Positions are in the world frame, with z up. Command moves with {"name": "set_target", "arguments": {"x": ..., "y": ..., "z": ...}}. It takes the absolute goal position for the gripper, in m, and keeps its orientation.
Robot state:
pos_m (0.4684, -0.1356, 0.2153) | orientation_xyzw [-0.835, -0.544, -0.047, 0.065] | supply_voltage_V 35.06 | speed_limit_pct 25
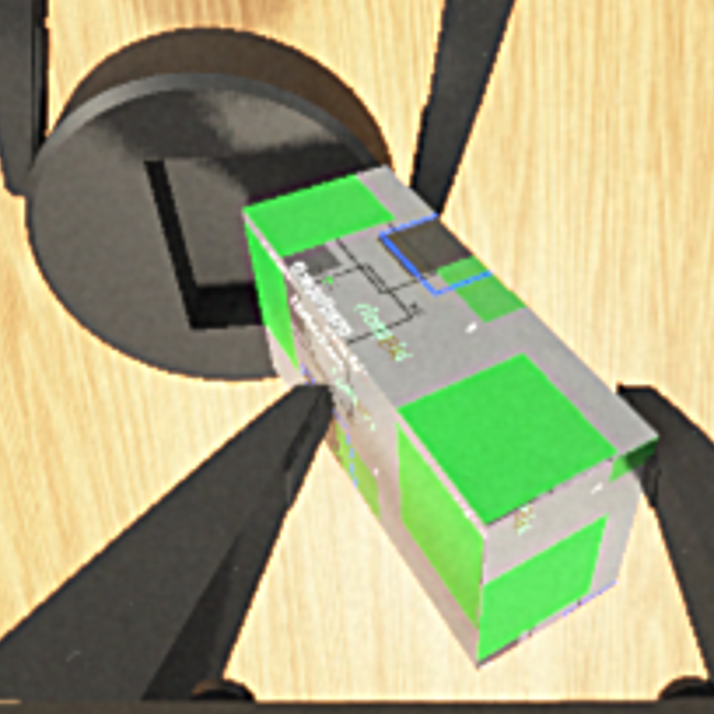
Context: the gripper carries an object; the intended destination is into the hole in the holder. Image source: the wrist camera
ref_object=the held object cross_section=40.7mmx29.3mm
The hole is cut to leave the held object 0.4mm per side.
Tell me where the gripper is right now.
(0.4684, -0.1356, 0.2153)
